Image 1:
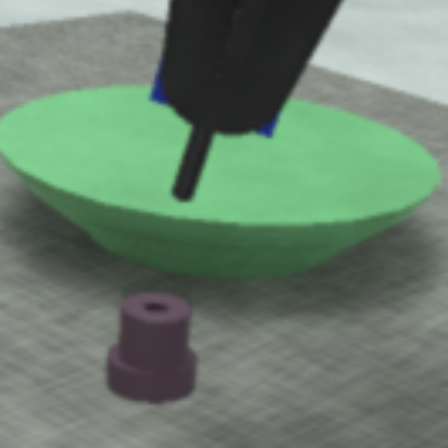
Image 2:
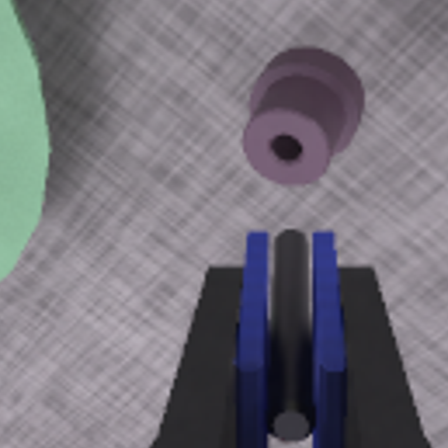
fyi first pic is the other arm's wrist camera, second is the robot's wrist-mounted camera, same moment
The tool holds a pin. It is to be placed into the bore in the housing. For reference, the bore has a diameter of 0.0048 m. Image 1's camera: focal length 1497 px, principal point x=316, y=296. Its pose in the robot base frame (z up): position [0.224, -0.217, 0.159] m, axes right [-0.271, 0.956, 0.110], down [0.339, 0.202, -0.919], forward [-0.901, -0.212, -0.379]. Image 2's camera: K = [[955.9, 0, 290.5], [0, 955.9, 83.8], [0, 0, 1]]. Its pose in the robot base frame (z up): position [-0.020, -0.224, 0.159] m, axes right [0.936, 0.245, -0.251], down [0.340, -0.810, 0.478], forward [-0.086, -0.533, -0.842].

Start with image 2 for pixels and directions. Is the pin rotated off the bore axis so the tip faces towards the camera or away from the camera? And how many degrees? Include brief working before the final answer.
Tip at x=290, y=243
30 mm back along its center line: x=290, y=388
If it were straight, that would be at x=213, y=434
The difference has a component of 60.0 px towards the camera
At about 6.99 px/mm, that's 60.0 / 6.99 = 8.6 mm
Its rear end leans asin(8.6 / 30) = 17° that way, so its tip points away from the camera
Final answer: 17° away
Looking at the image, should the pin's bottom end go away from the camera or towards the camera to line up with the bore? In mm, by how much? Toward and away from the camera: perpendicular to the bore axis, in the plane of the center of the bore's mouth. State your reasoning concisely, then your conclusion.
Image 2: tip at x=290, y=243, bore at x=285, y=149
Image 1: tip at x=181, y=197, bore at x=156, y=306
Let g be the gap along the axis, d the offset away from image 2's camera, and s the offset to the right in image 2
s ≈ 5.8 mm
In image 2 it looks 10.1 mm out along the axis: 0.59 g + 0.81 d - 0.03 s = 10.1
In image 1 it looks 20.3 mm out along the axis: 0.92 g + 0.16 d - 0.36 s = 20.3
Solving: g = 25.3 mm, d = -5.8 mm
Final answer: 5.8 mm away
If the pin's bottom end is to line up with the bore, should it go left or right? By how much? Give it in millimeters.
5.8 mm left
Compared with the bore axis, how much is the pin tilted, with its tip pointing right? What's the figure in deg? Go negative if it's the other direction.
-9
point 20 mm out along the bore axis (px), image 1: x=163, y=209
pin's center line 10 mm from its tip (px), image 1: x=195, y=153
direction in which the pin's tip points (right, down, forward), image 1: [-0.31, 0.75, 0.58]
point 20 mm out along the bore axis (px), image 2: x=246, y=231
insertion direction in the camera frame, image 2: [0.25, -0.48, 0.84]
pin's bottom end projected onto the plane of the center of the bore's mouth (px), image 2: x=334, y=135
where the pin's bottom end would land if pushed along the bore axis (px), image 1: x=171, y=323
